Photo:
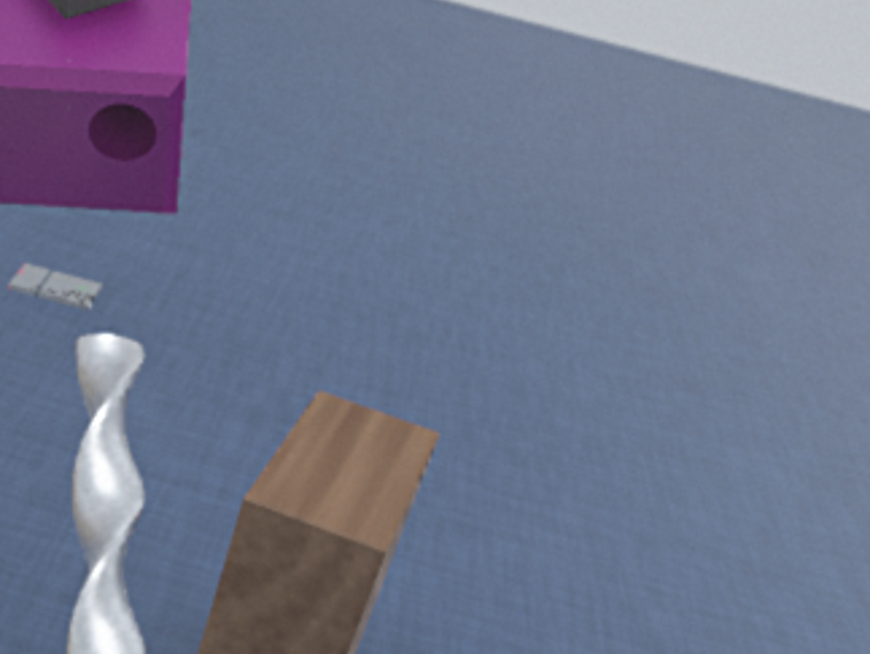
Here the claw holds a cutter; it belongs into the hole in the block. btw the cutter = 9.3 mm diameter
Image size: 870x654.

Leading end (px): [110, 345]
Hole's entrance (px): [122, 132]
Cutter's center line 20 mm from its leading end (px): [108, 464]
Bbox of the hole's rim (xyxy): [88, 103, 156, 160]
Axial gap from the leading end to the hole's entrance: 4.88 cm
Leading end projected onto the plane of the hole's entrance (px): [134, 110]

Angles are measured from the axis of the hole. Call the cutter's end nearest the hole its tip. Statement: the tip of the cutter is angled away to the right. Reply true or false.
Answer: false

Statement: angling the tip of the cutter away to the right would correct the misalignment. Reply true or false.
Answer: true

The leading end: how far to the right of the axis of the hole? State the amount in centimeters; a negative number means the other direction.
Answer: 0.15

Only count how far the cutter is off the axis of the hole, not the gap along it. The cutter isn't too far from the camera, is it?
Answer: No, it isn't.

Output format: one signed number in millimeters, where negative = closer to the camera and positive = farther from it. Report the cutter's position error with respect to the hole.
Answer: -4.5
